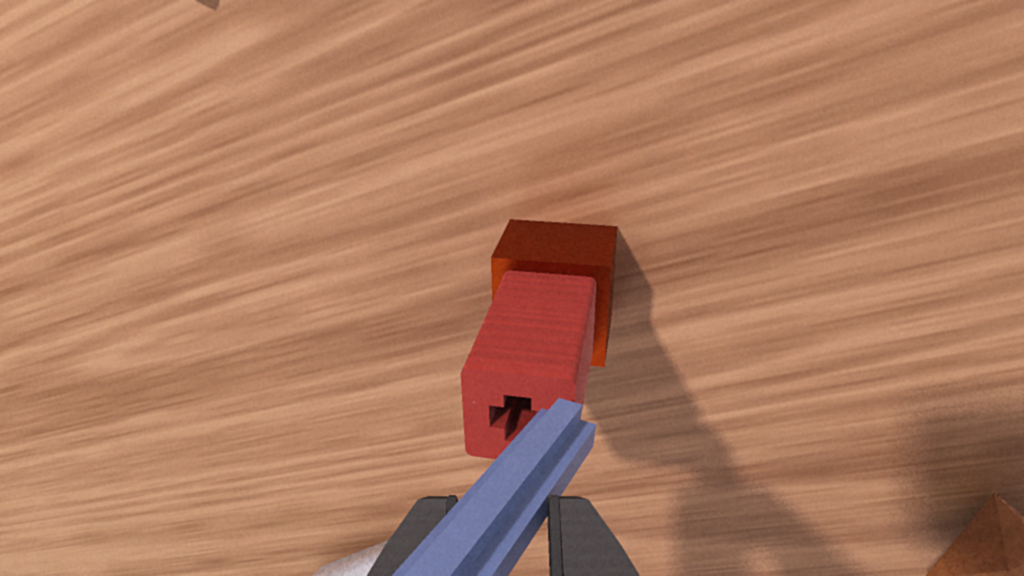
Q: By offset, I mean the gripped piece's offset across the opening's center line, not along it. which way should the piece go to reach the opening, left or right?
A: left

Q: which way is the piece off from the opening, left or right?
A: right

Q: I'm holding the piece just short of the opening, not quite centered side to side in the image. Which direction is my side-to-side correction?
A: Leftward.

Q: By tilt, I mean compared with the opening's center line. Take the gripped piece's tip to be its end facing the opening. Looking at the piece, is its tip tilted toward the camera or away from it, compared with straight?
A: away

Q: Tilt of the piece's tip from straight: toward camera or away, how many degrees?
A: Away, 10°

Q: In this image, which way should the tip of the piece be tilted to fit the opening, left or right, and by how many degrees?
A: Left, 14 degrees

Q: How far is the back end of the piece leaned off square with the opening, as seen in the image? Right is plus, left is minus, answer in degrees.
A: -14°

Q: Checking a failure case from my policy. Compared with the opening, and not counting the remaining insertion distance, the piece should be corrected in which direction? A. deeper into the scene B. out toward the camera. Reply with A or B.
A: A

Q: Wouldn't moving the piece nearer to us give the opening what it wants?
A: No

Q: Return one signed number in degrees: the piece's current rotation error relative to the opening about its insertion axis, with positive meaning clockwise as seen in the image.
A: 3
